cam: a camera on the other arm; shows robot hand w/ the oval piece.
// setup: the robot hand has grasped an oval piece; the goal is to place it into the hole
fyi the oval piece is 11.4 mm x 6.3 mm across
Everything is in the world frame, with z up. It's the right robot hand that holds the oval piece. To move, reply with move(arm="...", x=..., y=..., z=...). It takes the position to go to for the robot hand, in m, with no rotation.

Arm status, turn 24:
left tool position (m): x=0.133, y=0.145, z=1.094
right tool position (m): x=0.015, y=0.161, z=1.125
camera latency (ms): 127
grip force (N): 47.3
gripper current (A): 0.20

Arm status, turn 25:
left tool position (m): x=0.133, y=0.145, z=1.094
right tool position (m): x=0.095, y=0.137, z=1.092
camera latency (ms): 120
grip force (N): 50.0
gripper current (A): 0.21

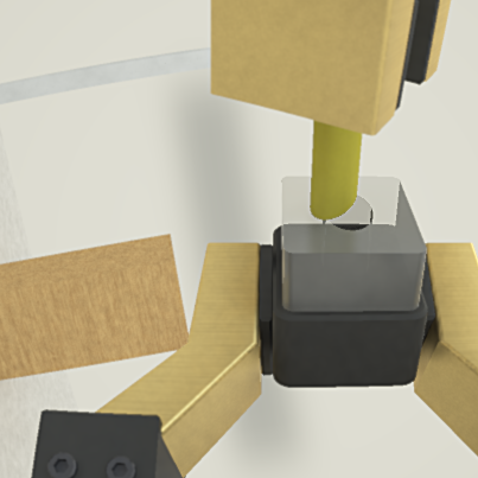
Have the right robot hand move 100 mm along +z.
move(arm="right", x=0.095, y=0.137, z=1.192)

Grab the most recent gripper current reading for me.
0.21 A
